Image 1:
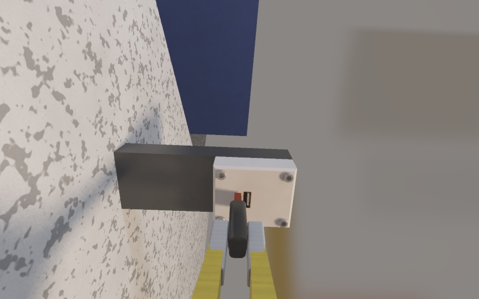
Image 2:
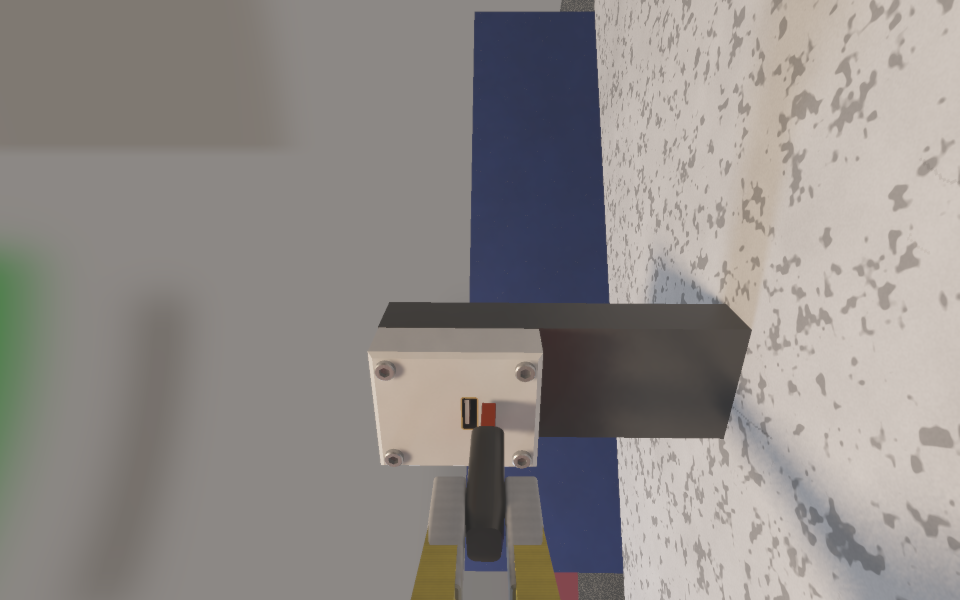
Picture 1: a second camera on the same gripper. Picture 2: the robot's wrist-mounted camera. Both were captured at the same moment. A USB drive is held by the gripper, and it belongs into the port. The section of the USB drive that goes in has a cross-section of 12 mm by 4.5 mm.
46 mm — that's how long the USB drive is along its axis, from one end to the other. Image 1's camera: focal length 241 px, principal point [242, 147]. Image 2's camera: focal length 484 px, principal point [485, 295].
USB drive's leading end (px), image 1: [237, 200]
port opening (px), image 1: [246, 199]
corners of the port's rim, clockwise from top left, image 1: [243, 191], [251, 192], [250, 207], [242, 207]
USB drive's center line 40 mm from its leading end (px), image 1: [237, 239]
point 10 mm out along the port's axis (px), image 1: [247, 208]
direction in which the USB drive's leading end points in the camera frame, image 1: [-0.02, -0.30, 0.95]
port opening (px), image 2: [469, 413]
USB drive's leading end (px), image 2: [488, 416]
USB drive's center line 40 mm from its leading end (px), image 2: [484, 524]
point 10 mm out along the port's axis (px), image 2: [468, 434]
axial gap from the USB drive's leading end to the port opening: 1 mm
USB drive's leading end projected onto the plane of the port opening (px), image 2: [488, 414]
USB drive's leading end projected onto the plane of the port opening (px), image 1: [237, 199]

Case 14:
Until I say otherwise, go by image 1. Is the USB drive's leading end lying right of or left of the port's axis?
left

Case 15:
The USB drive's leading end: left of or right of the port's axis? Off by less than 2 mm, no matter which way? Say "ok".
left

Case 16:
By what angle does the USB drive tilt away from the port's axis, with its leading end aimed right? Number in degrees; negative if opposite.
-1.0

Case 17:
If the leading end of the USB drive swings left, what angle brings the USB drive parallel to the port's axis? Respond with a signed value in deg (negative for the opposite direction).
-1.0

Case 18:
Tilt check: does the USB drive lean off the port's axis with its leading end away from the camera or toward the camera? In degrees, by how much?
away, 2.4°

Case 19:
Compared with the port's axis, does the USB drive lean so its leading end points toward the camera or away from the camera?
away

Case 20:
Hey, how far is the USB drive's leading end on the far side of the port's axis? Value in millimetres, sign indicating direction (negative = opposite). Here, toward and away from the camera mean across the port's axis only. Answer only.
0

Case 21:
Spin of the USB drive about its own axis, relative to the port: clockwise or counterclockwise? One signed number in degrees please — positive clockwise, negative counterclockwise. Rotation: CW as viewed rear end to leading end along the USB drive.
0.0

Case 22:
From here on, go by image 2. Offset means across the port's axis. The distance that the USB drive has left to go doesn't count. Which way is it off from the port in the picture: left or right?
Right

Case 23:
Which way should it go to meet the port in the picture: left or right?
Left

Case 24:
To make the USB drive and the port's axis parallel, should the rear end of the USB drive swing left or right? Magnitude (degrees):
right, 0.8°
